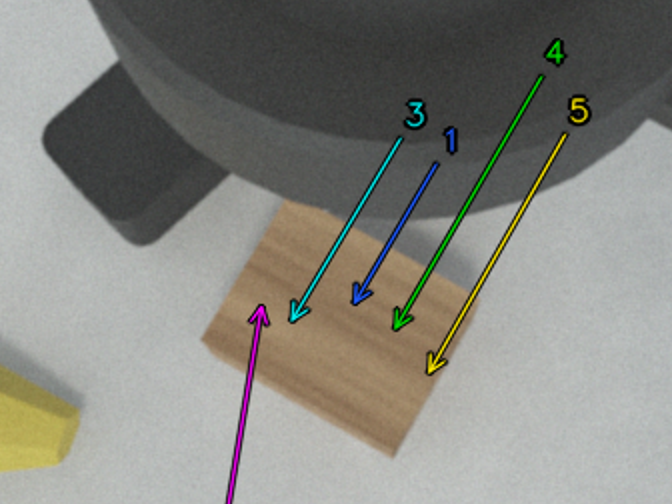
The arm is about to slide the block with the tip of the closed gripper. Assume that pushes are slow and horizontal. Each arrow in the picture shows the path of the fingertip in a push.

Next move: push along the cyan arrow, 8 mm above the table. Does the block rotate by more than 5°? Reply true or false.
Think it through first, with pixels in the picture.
The push goes from (400, 138) to (292, 319).
In the picture, it goes mostly down.
The center of mass is at (342, 328).
The push's line passes left of the center of mass.
Pushing down, left of the center of mass, turns it counterclockwise.
Answer: true
